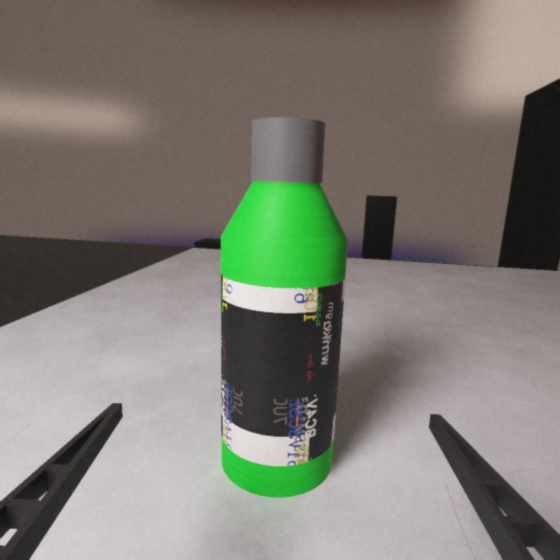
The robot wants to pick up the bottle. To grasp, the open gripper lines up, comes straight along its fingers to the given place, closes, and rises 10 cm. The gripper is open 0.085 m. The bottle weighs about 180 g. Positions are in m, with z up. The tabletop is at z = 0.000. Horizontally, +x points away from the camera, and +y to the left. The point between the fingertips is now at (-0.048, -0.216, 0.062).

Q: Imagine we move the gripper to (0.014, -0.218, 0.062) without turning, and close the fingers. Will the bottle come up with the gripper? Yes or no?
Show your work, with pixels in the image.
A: Open fingertips: (181, 331) and (382, 338)
Their height above the table: 0.062 m
Way in: clear.
The fingers overlap it by 0.022 m from their tips.
Width at the pads: 0.049 m
Once gripped, the pads press on it about 10° from head-on.
Weight: about 180 g
Center of mass: (281, 330)
The pads can hold that.
Answer: Yes
